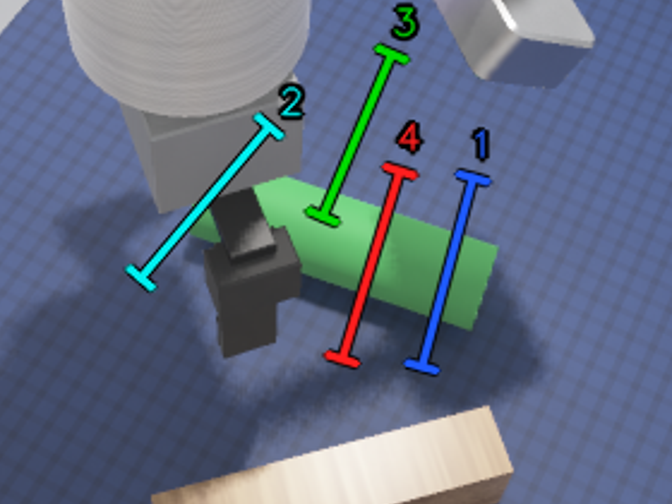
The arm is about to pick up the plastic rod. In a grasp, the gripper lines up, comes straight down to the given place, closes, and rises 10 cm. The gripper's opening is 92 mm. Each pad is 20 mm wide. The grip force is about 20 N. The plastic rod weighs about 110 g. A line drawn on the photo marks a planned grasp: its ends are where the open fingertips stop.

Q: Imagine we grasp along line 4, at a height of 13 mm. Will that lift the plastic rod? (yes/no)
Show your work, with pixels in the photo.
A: Open fingertips: (342, 359) and (399, 171)
Way in: clear.
The fingers overlap it by 22 mm from their tips.
Width at the pads: 36 mm
Once gripped, the pads press on it head-on.
Weight: about 110 g
Center of mass: (342, 241), 13 mm horizontally from the middle of where it's gripped
The pads can hold that.
Answer: yes
